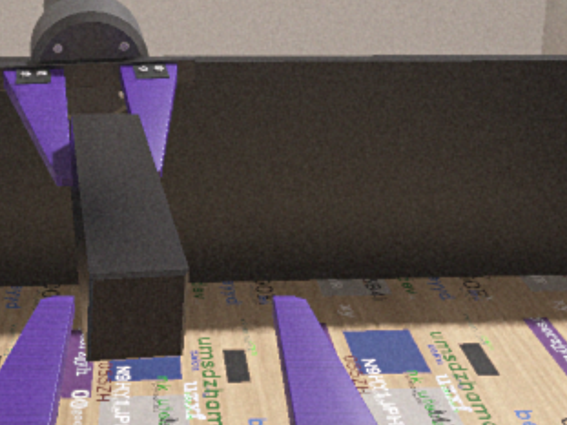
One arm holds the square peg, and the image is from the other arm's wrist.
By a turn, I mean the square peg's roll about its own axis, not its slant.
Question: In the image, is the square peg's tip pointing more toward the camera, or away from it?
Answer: toward
